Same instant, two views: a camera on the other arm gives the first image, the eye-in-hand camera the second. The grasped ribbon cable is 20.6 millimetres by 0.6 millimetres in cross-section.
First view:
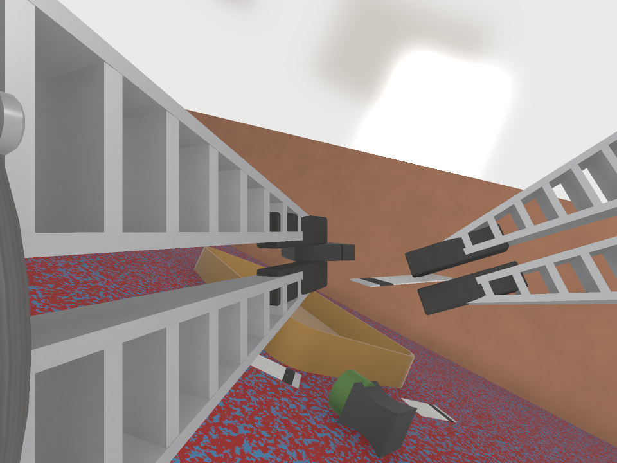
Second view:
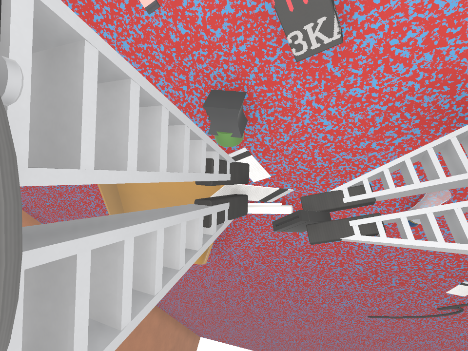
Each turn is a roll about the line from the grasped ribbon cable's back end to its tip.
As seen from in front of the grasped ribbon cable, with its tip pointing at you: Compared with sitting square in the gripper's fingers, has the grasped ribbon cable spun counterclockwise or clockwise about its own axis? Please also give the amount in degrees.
25° clockwise

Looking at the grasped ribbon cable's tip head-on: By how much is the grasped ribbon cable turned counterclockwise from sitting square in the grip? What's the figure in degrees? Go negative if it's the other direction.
-25

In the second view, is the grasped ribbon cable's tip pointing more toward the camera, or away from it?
Away
